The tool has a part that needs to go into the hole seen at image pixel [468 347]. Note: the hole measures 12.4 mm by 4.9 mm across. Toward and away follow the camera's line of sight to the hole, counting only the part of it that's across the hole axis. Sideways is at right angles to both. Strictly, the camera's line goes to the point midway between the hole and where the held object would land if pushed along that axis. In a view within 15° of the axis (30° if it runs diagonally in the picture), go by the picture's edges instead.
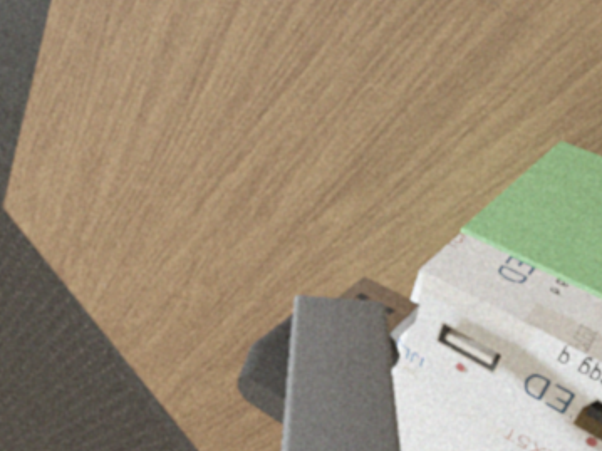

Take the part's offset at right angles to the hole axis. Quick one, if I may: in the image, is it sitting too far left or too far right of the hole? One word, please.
left
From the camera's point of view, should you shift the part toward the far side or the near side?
The far side
